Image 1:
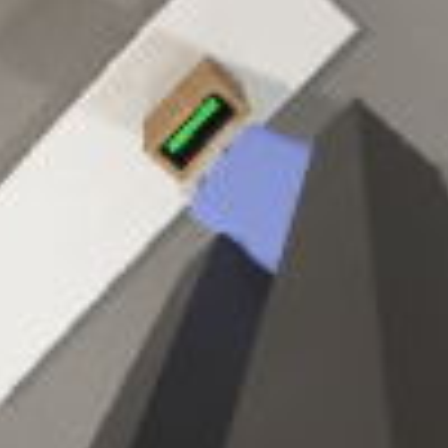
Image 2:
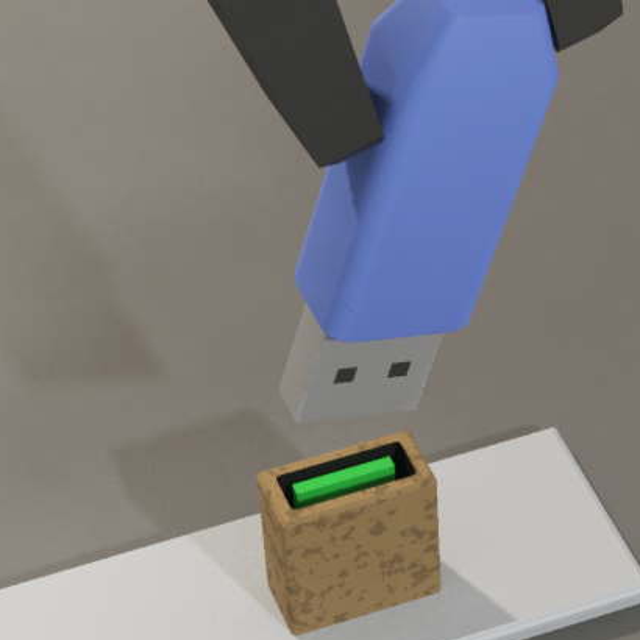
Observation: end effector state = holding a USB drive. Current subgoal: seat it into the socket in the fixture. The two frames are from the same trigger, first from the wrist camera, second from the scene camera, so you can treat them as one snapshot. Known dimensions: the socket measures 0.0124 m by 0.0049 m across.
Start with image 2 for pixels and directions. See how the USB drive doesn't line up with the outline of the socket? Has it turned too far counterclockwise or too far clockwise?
counterclockwise
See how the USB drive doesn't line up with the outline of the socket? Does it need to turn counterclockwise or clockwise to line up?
clockwise
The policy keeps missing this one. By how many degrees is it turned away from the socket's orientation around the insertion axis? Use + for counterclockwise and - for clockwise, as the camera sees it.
3°
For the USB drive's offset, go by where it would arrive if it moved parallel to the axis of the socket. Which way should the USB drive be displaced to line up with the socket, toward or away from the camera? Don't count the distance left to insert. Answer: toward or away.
away
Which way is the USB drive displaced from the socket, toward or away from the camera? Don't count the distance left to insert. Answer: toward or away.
toward
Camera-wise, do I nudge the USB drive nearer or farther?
farther
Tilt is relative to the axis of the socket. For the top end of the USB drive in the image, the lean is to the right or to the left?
right
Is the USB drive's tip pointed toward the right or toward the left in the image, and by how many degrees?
Toward the left, 17°
